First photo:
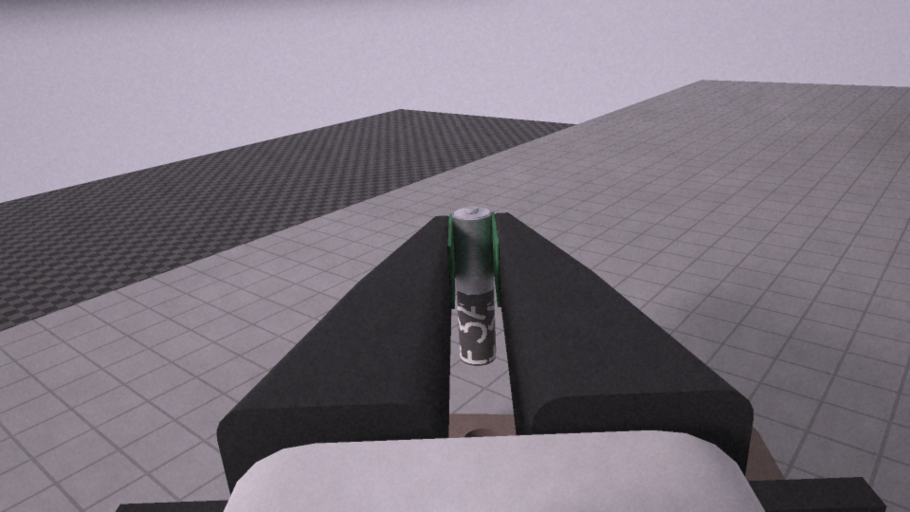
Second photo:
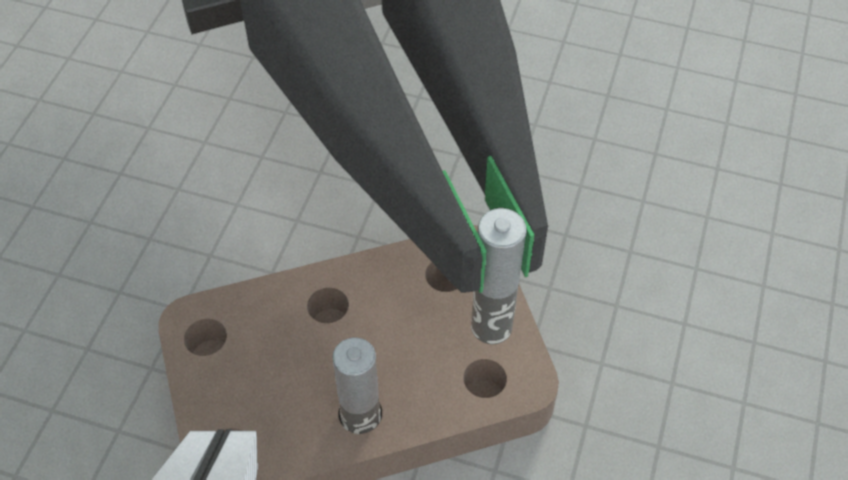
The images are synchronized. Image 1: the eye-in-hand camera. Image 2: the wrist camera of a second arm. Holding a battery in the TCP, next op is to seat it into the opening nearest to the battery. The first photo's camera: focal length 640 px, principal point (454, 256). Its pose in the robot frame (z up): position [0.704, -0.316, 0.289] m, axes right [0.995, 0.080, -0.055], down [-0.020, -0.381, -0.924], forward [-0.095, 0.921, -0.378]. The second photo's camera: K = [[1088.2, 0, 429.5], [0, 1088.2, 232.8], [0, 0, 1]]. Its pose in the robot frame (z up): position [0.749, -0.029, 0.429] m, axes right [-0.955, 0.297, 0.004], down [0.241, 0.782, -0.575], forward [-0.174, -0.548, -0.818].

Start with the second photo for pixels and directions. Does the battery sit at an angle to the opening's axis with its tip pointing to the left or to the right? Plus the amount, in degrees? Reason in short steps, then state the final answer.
Tip at (491, 326)
30 mm back along its center line: (498, 261)
If it were straight, that would be at (498, 260)
The difference has a component of 0.4 px to the right
At about 4.38 px/mm, that's 0.4 / 4.38 = 0.1 mm
Its top leans asin(0.1 / 30) = 0° that way
=> 0°
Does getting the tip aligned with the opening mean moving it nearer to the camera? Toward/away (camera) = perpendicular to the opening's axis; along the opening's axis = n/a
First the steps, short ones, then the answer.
The second photo: tip at (491, 326), opening at (485, 378)
The first photo: tip at (478, 357), opening at (482, 440)
Let g be the gap along the axis, d the offset away from the second photo's camera, and s the offset to the right in the second photo
s ≈ 0.4 mm
In the second photo it looks 13.0 mm out along the axis: 0.46 g + 0.89 d = 13.0
In the first photo it looks 23.2 mm out along the axis: 0.78 g - 0.55 d + 0.29 s = 23.2
Solving: g = 29.2 mm, d = -0.5 mm
=> No
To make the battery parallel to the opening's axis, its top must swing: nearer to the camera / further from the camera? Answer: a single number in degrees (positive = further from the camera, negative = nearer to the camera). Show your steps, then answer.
Tip at (491, 326)
30 mm back along its center line: (498, 261)
If it were straight, that would be at (498, 260)
The difference has a component of 1.5 px nearer to the camera
At about 3.63 px/mm, that's 1.5 / 3.63 = 0.4 mm
Its top leans asin(0.4 / 30) = 1° that way, so its tip points further from the camera
=> 1
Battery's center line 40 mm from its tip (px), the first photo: (472, 226)
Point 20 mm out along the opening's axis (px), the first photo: (479, 385)
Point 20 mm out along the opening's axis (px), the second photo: (488, 342)
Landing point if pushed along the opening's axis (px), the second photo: (486, 380)
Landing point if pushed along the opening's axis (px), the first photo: (482, 439)
